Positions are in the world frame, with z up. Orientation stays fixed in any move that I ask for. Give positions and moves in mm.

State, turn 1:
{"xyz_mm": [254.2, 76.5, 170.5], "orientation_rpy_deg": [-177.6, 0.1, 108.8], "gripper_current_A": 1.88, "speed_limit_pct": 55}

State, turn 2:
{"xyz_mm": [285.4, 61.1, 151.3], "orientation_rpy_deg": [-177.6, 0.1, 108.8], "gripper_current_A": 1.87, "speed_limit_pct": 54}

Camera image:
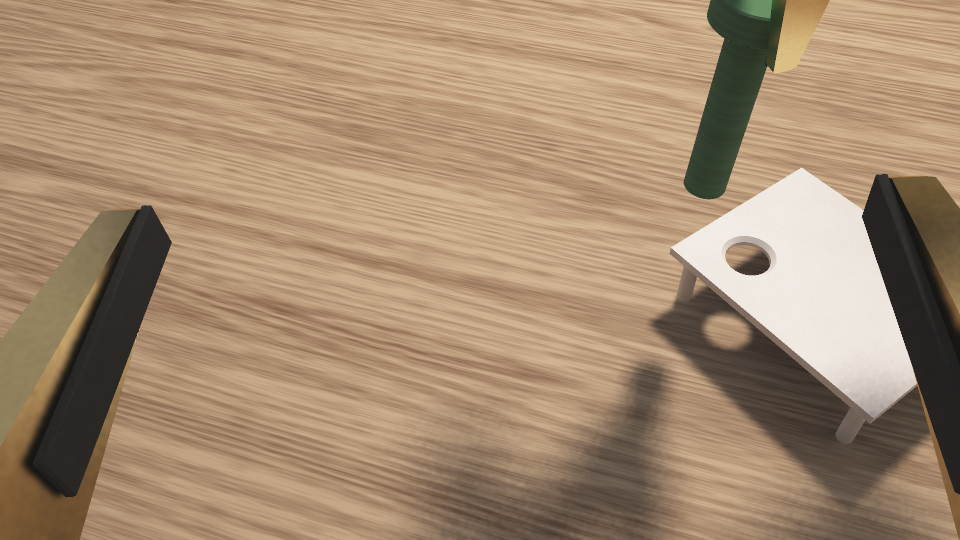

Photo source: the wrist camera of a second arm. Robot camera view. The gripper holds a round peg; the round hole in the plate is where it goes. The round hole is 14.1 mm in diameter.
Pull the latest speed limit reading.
54%
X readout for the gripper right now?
285.4 mm
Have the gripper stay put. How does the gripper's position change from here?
[0.0, 0.0, 0.0]
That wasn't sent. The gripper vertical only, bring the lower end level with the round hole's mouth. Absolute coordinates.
[285.4, 61.1, 122.1]
